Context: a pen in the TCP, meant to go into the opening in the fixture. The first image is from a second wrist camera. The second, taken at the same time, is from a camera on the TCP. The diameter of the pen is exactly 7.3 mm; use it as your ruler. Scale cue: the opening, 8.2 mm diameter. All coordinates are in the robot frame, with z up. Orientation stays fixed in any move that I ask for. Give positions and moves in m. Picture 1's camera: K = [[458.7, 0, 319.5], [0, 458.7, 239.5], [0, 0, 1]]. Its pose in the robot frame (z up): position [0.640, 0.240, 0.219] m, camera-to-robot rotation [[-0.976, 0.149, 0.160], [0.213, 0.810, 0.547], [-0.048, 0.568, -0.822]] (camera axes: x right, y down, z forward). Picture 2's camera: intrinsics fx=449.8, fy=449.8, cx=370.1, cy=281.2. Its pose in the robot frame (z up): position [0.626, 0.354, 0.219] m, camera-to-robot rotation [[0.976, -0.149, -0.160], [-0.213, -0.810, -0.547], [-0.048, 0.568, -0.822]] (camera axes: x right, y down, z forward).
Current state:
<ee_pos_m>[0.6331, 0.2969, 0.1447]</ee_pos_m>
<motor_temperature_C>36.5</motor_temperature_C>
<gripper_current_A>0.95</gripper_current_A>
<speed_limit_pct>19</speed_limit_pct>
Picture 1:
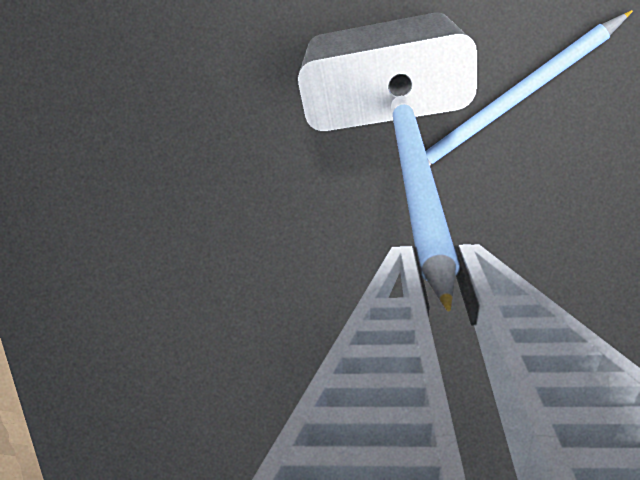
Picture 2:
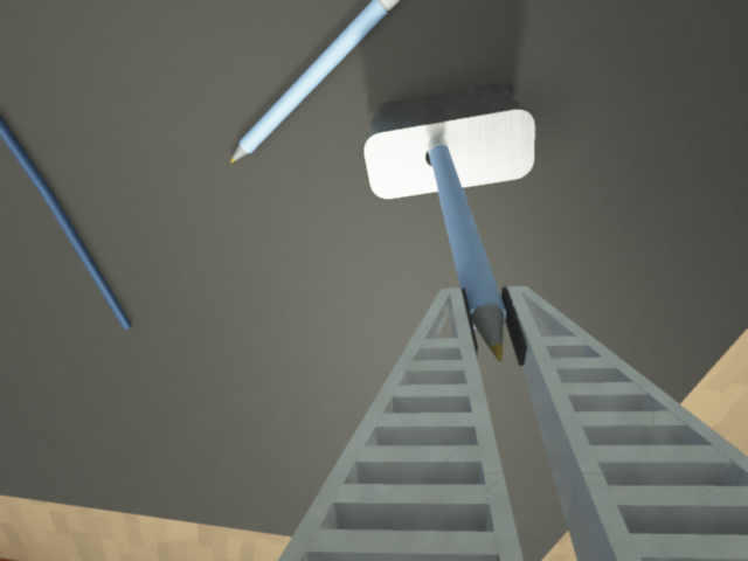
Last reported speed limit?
19%
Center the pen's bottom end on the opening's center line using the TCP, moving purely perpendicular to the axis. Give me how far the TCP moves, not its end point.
[-0.0008, -0.0059, 0.0000]
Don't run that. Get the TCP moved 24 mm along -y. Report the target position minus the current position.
[0.0000, -0.0240, 0.0000]
